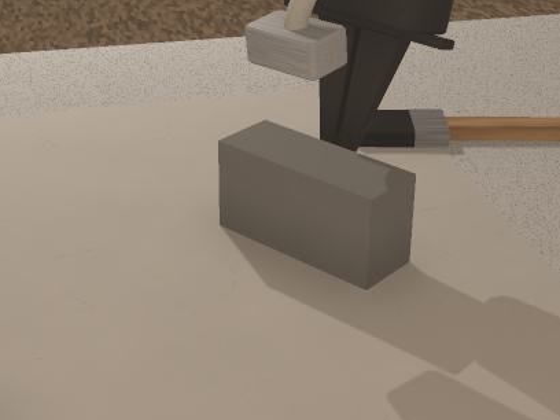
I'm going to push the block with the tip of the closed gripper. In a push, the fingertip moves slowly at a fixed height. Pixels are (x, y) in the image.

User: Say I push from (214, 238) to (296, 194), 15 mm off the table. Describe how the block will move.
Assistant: It slides, and turns clockwise by about 50° (seen from above).
